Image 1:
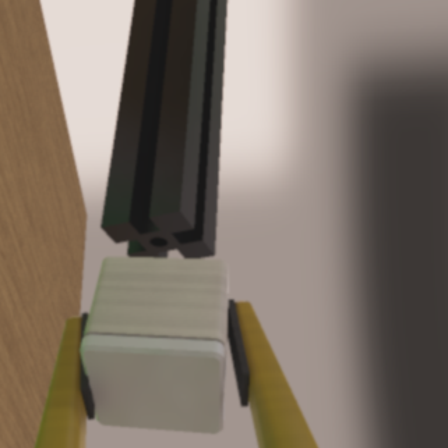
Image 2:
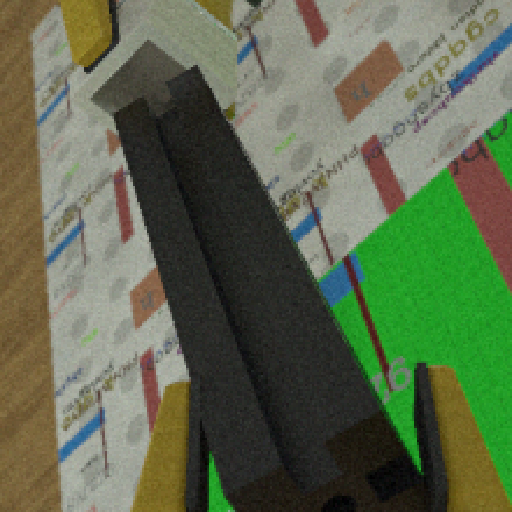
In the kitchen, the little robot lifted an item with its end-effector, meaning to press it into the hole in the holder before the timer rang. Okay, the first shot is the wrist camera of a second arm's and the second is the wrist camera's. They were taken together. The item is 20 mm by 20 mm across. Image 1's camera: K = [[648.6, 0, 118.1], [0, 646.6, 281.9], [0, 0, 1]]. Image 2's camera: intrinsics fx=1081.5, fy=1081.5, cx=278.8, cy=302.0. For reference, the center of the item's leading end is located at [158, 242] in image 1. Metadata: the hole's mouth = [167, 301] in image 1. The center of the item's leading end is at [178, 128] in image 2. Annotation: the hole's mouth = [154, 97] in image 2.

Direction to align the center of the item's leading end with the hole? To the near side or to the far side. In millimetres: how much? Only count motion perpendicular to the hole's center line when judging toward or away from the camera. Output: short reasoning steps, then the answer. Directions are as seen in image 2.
Image 2: tip at [178, 128], hole at [154, 97]
Image 1: tip at [158, 242], hole at [167, 301]
Let g be the gap along the axis, d the offset away from image 2's camera, and s the offset to the right in image 2
s ≈ 5.6 mm
In image 2 it looks 5.7 mm out along the axis: 0.54 g + 0.84 d - 0.02 s = 5.7
In image 1 it looks 13.5 mm out along the axis: 0.73 g - 0.6 d + 0.31 s = 13.5
Solving: g = 14.3 mm, d = -2.3 mm
Answer: Far side, 2.3 mm
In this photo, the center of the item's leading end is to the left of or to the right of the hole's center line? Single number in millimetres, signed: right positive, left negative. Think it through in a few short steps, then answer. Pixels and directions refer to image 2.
Tip at [178, 128], hole at [154, 97]
Gap along the axis ≈ 14.2 mm
Pushed straight in, it lands at [181, 91]
Its miss has a component of 25.8 px right
Scale that way ≈ 4.61 px/mm
Offset = 25.8 / 4.61 = 5.6 mm
Answer: 5.6
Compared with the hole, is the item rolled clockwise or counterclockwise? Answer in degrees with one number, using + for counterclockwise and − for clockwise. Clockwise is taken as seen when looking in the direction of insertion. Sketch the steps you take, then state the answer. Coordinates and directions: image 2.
Across its tip, its midline runs from [137, 152] to [220, 104]
Matched to the hole, that would run from [148, 164] to [209, 92]
So it's rolled about 21° clockwise
Answer: -21
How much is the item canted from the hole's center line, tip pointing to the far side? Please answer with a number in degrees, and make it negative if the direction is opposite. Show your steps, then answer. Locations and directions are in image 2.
Tip at [178, 128]
50 mm back along its center line: [224, 236]
If it were straight, that would be at [166, 290]
The difference has a component of 51.1 px to the near side
At about 4.38 px/mm, that's 51.1 / 4.38 = 11.7 mm
Its tail end leans asin(11.7 / 50) = 14° that way, so its tip points to the far side
Answer: 14
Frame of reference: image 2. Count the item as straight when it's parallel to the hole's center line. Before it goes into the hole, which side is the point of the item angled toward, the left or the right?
It's angled toward the left.
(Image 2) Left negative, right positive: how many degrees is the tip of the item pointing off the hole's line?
-10°
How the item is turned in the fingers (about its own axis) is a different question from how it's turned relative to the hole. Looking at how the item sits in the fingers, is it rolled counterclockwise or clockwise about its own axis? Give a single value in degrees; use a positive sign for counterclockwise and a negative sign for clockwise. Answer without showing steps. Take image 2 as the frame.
23
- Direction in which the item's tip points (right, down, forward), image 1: [-0.11, 0.88, -0.46]
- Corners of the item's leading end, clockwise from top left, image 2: [112, 114], [196, 64], [242, 142], [161, 189]
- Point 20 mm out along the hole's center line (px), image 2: [149, 151]
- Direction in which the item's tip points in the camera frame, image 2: [-0.23, -0.50, 0.83]
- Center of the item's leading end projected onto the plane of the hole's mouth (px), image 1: [151, 285]
